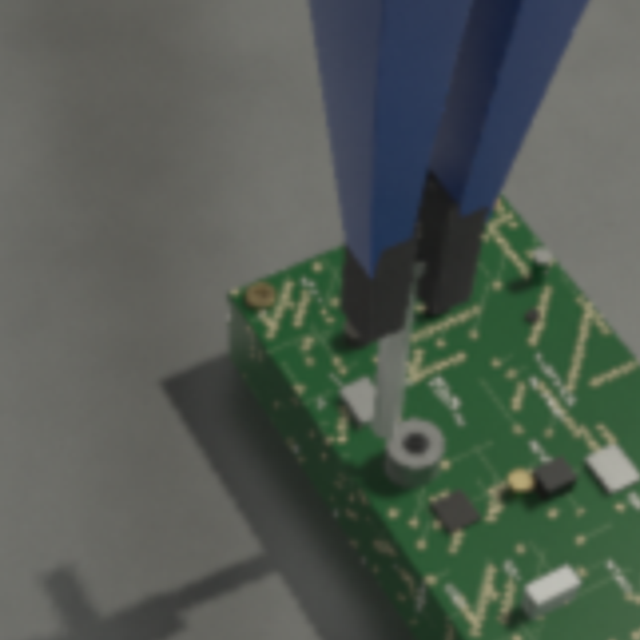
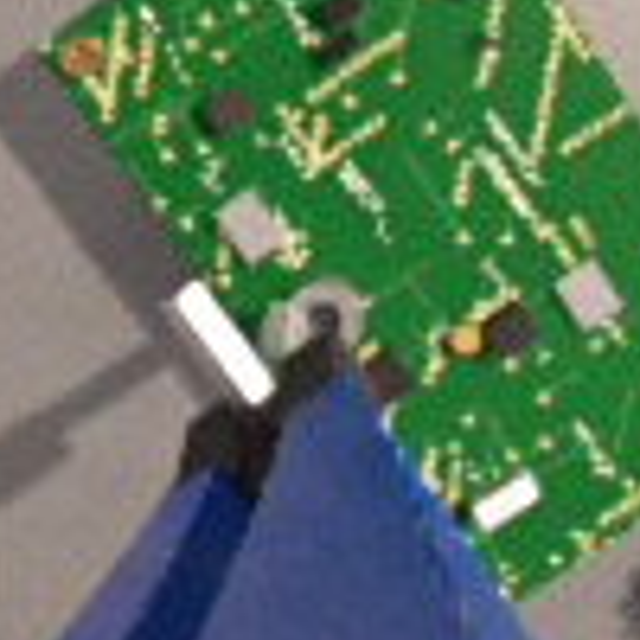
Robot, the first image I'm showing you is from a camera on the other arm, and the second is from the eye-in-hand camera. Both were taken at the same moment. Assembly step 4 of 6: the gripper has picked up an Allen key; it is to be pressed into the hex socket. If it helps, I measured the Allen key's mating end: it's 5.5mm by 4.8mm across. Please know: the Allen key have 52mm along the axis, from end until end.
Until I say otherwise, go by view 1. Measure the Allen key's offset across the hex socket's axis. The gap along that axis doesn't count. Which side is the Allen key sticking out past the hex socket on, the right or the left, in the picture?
left
